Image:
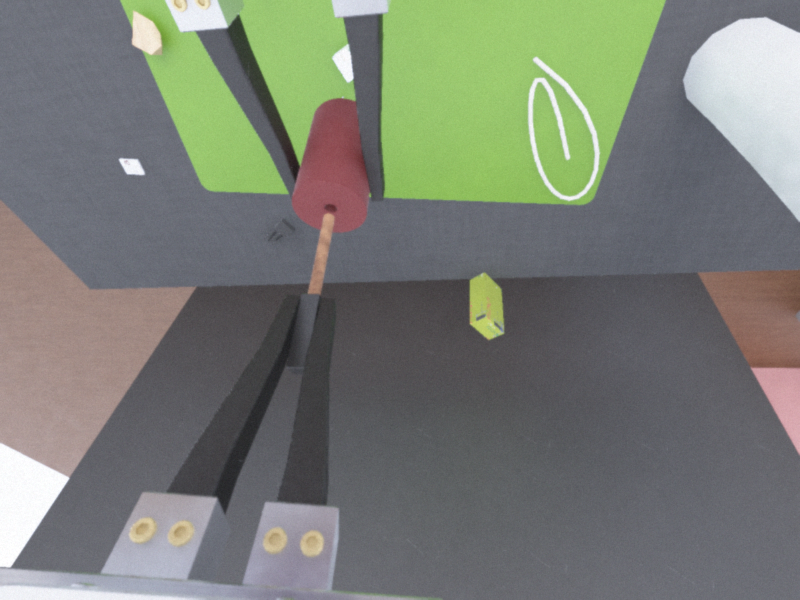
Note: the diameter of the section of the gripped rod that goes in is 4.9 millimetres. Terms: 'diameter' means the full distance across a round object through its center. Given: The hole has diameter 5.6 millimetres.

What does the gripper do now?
It's lined up and straight, so push it straight in.
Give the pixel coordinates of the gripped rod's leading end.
(329, 217)
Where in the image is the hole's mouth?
(330, 209)
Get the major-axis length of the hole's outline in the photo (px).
13
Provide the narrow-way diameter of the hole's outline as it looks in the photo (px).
8
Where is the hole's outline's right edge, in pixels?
(336, 210)
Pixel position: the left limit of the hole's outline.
(324, 207)
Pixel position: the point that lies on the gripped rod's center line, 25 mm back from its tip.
(320, 263)
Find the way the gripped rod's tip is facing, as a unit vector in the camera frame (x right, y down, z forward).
[0.07, -0.88, 0.48]
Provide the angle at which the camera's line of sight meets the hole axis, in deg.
50.3
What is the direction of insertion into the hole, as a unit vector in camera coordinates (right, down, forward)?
[0.07, -0.88, 0.48]
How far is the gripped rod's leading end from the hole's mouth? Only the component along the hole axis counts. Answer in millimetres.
4.8 mm
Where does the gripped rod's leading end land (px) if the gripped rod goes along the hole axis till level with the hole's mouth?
(330, 209)
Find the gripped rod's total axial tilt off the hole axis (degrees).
0.0
